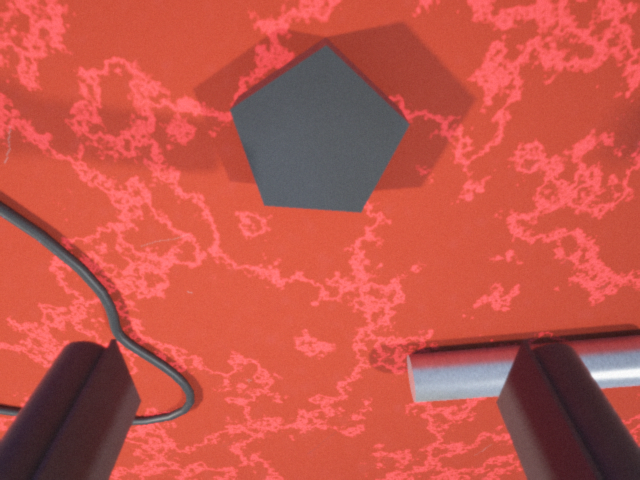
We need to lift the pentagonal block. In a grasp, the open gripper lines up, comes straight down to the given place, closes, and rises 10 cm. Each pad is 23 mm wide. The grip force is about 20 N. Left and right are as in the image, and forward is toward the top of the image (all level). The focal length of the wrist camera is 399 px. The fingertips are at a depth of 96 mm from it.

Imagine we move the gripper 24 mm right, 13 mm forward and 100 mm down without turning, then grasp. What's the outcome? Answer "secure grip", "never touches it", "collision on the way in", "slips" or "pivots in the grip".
collision on the way in

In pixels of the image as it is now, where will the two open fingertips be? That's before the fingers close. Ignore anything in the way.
(269, 156) and (481, 157)
